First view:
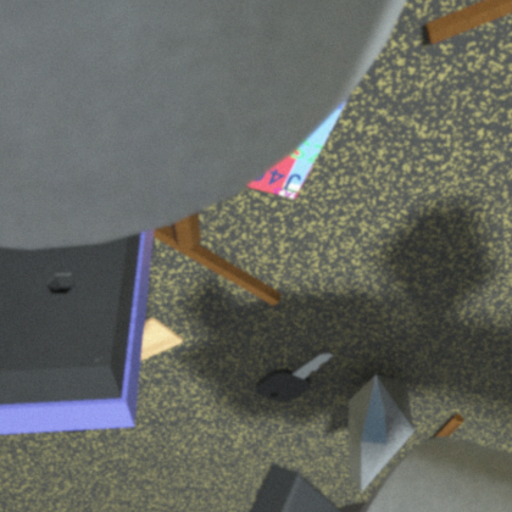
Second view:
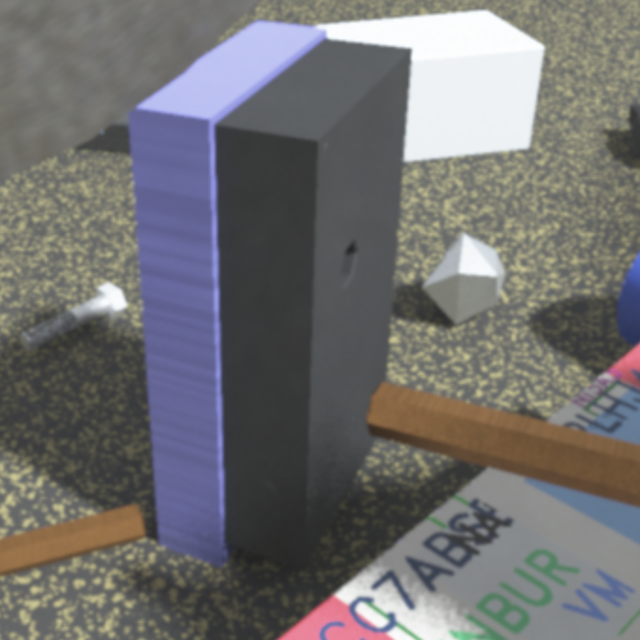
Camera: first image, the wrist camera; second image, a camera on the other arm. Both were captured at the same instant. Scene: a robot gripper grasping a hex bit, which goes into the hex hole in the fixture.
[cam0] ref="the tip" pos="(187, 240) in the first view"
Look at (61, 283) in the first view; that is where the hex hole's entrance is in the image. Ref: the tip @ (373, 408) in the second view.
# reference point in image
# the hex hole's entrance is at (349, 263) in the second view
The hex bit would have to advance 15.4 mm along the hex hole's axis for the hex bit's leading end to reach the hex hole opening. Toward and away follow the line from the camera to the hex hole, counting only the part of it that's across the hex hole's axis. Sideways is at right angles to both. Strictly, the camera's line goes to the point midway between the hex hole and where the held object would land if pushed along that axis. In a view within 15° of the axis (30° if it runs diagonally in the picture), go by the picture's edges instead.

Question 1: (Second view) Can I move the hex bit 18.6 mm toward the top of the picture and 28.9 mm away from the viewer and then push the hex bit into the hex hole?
Not yet. Roll the hex bit 5° anticlockwise, as seen from its rear end. Then make that move, and slide it straight in.
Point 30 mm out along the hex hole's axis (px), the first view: (27, 196)
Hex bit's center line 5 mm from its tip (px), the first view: (185, 225)
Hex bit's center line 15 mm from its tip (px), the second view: (496, 439)
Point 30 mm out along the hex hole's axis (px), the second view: (547, 305)
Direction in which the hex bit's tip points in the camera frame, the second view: [-0.89, -0.20, 0.42]
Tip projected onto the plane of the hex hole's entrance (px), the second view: (259, 377)
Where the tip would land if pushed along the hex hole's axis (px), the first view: (193, 281)
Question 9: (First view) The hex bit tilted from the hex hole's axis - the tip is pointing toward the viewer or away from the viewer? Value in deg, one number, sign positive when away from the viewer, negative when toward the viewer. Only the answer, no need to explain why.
+1
